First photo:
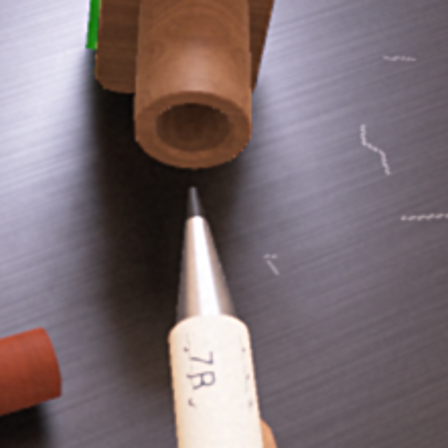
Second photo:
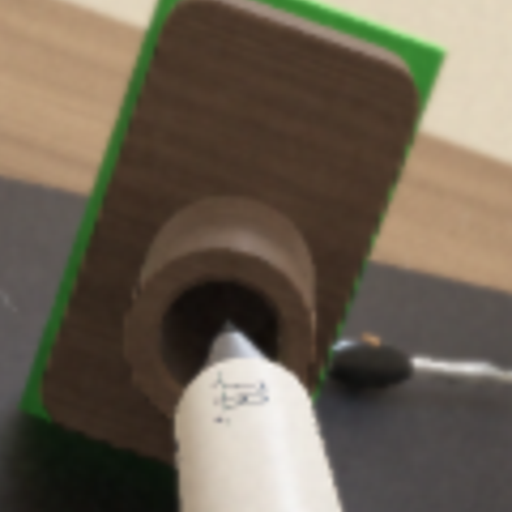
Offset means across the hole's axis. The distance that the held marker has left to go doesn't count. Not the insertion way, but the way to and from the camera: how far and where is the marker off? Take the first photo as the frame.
8.5 mm too close to the camera
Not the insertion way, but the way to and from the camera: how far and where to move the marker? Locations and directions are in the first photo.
8.5 mm farther from the camera
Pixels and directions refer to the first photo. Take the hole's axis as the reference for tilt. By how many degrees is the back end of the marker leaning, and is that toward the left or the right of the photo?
5°, toward the right.
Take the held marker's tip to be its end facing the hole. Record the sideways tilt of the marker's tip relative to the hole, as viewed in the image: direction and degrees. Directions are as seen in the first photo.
Left, 5°
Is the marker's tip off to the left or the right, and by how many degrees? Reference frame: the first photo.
The left, 5°
